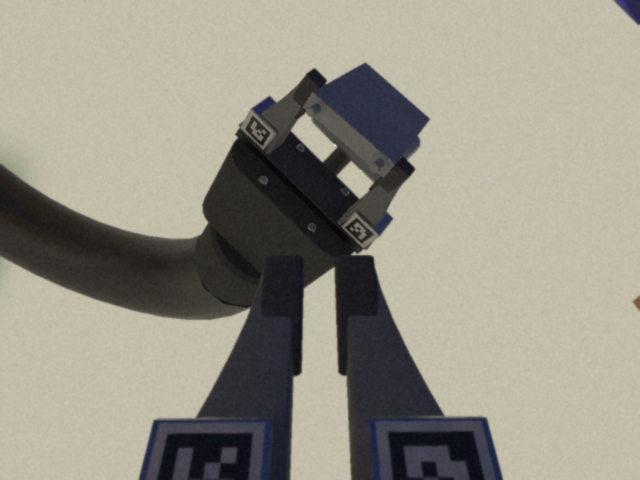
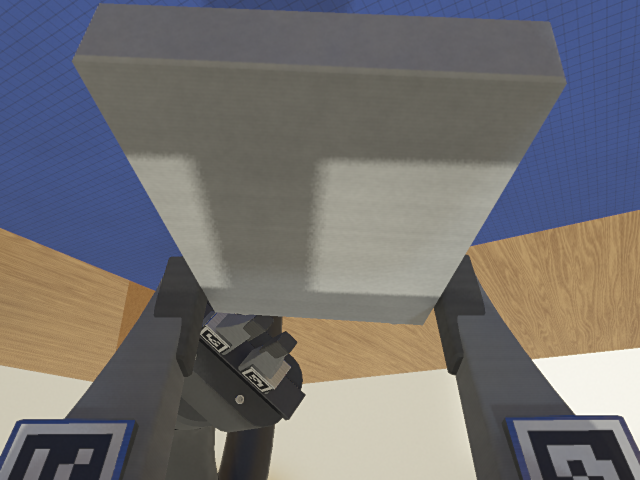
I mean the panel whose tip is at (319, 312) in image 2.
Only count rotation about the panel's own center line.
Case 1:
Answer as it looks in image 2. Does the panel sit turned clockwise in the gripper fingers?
yes
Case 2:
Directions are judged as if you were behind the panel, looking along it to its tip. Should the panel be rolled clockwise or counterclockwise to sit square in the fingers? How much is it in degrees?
counterclockwise, 4°
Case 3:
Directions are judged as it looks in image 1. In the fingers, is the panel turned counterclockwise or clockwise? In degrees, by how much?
counterclockwise, 4°
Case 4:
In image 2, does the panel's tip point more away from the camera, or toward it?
away
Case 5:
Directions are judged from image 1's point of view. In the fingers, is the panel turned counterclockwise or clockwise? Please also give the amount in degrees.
counterclockwise, 4°
